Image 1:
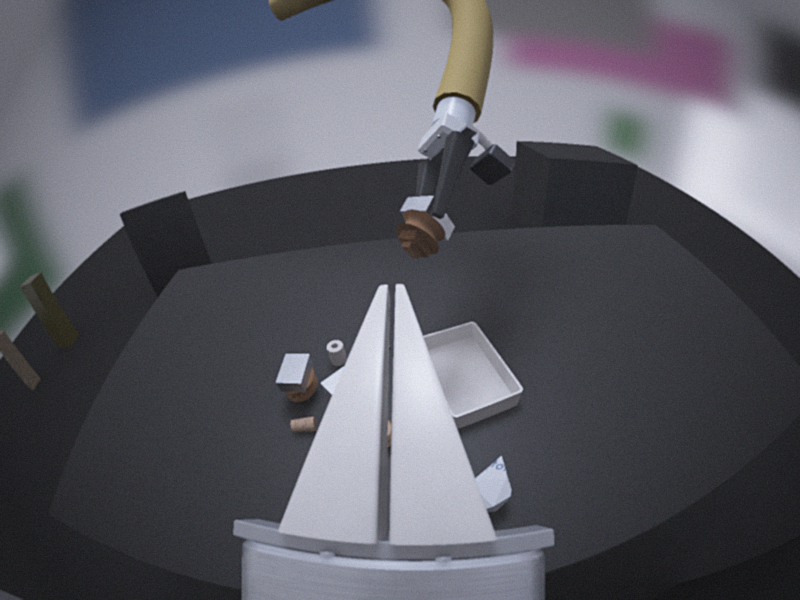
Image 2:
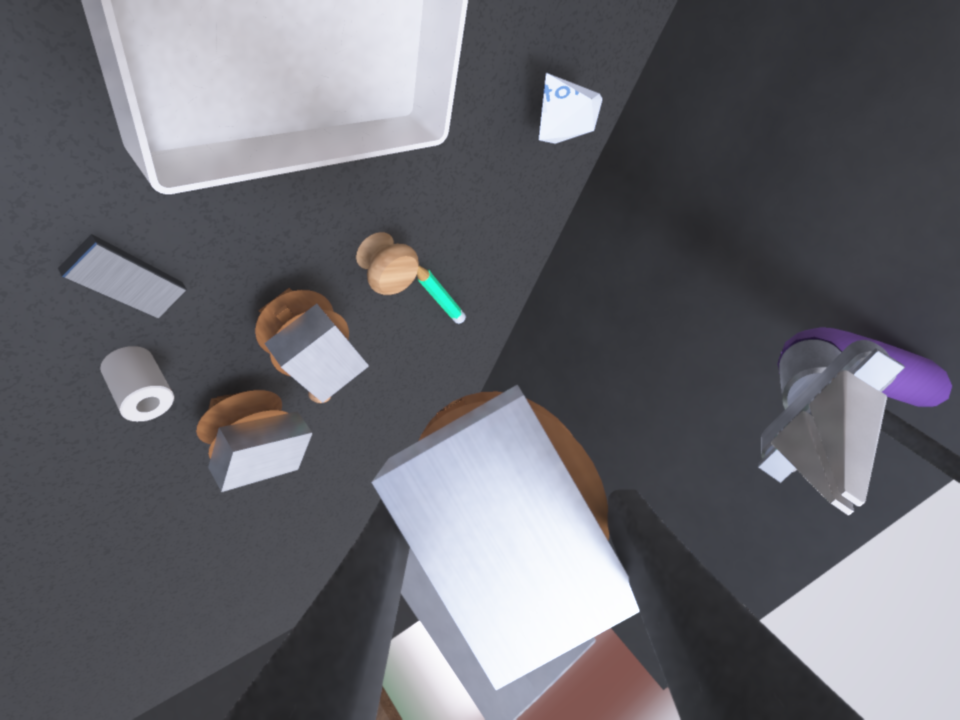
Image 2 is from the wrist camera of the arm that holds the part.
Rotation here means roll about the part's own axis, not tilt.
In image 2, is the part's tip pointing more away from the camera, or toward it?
away

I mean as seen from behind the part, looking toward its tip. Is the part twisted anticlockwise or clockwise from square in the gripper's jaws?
anticlockwise

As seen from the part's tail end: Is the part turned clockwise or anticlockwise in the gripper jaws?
anticlockwise
